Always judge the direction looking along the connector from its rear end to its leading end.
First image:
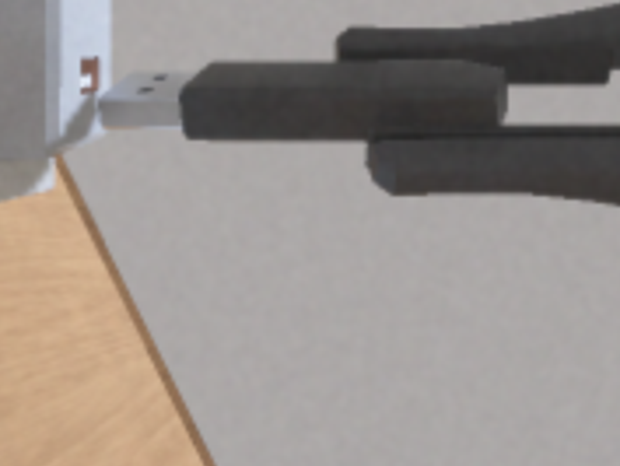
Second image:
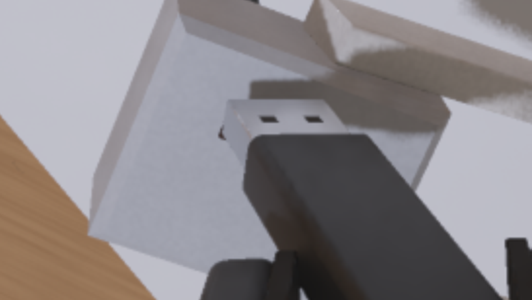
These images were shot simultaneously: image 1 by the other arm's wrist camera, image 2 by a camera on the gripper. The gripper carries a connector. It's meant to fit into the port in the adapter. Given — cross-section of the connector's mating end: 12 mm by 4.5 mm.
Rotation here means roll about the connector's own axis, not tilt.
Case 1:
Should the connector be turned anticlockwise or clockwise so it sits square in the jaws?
Anticlockwise
